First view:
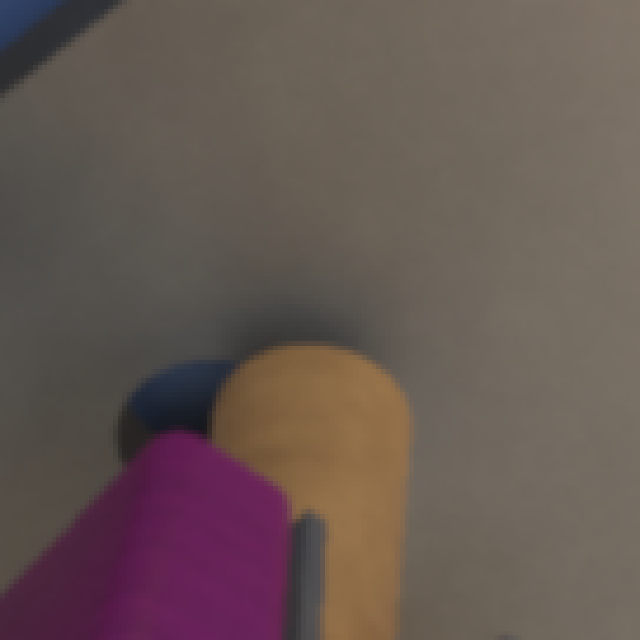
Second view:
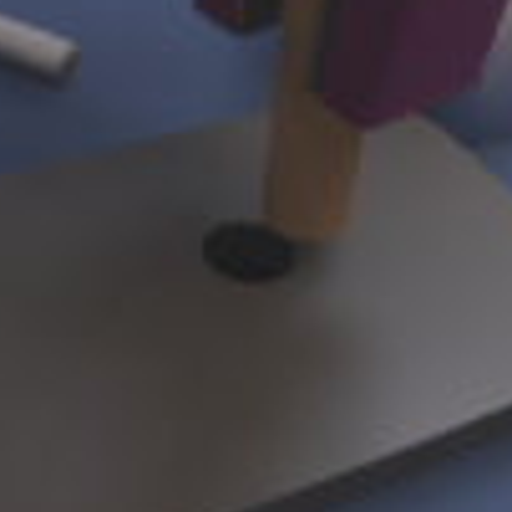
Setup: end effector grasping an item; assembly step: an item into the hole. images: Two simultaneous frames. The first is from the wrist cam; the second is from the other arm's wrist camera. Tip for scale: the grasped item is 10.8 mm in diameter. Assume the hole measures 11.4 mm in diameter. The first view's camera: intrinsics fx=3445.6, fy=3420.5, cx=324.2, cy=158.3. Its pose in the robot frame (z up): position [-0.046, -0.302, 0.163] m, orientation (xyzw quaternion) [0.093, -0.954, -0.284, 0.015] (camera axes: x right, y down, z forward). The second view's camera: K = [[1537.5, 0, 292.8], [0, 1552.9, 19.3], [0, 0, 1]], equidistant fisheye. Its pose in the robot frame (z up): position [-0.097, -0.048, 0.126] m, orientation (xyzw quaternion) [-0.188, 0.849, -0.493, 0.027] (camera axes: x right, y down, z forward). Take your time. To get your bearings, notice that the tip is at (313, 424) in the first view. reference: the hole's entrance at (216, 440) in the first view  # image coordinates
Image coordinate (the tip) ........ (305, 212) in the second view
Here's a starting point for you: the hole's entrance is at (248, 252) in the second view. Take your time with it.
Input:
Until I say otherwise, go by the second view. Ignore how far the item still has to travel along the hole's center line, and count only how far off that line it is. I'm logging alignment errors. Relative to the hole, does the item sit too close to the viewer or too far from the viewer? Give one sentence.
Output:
It sits too far from the viewer.
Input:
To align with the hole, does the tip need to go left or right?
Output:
left
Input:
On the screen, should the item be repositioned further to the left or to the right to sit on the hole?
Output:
It should be repositioned further to the left.
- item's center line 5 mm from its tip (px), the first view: (306, 481)
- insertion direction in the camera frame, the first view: [0.02, -0.55, 0.84]
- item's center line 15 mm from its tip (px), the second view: (319, 107)
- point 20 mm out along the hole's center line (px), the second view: (270, 113)
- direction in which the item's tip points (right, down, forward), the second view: [-0.10, 0.85, 0.51]
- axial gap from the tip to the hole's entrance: 4.1 mm
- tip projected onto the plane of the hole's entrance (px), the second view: (300, 239)
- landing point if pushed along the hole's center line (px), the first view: (315, 379)
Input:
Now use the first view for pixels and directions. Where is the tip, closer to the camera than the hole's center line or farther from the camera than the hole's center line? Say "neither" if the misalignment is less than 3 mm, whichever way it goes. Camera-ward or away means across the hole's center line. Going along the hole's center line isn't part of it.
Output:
closer
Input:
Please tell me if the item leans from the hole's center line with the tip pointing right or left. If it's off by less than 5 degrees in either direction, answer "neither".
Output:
neither
